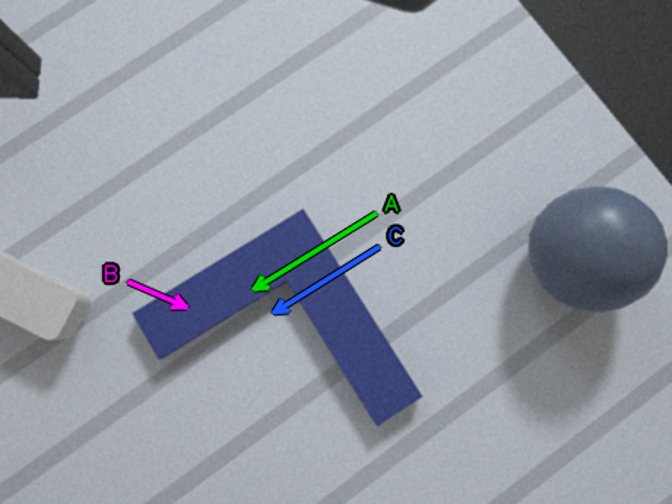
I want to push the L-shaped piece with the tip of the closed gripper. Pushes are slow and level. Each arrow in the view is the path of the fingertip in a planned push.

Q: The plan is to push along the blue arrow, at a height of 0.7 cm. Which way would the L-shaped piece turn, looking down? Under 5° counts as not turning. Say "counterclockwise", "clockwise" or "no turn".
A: no turn
